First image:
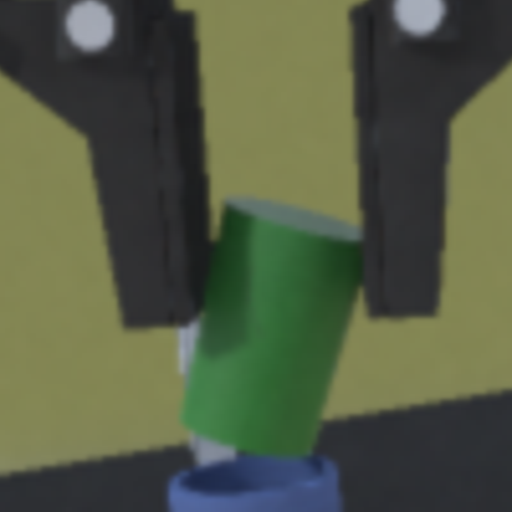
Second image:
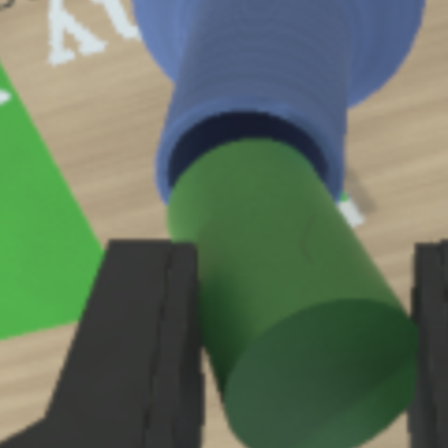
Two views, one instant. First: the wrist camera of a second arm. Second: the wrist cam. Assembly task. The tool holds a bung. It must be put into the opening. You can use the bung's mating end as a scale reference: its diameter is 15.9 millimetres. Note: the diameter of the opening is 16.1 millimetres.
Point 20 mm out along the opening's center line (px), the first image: (229, 295)
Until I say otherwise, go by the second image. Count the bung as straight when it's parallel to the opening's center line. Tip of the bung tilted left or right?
Left
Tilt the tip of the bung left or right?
Right
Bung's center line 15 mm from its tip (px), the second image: (290, 306)
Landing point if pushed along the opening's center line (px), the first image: (251, 473)
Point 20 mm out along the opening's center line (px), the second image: (227, 317)
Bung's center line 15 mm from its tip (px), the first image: (279, 303)
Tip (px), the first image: (246, 434)
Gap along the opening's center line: 4.5 mm
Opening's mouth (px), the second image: (248, 179)
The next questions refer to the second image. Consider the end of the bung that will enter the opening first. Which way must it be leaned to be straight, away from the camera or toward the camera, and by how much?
Toward the camera, 3.9°
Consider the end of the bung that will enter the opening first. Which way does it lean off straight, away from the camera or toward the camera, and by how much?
Away from the camera, 3.9°
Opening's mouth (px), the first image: (251, 473)
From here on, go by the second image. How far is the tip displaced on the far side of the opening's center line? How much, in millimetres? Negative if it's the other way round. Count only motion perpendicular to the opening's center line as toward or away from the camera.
0.0
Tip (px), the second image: (243, 206)
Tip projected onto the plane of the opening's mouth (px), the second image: (247, 179)
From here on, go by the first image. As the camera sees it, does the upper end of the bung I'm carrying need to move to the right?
No
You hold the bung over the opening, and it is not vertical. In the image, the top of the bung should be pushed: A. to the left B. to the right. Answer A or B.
A
